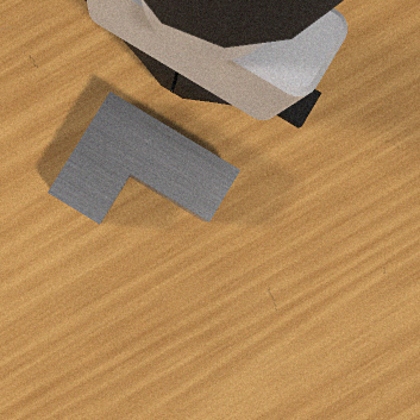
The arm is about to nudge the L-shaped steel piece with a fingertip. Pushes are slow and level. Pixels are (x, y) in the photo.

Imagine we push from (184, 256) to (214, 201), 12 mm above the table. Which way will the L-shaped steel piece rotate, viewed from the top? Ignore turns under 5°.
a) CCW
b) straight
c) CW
a
